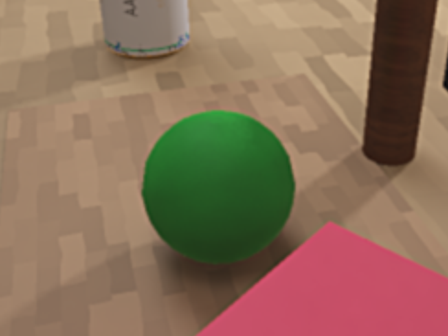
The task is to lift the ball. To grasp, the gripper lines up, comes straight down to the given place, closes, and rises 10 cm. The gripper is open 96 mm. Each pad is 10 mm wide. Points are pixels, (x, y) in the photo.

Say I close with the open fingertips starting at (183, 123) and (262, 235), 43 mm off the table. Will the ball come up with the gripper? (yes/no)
yes
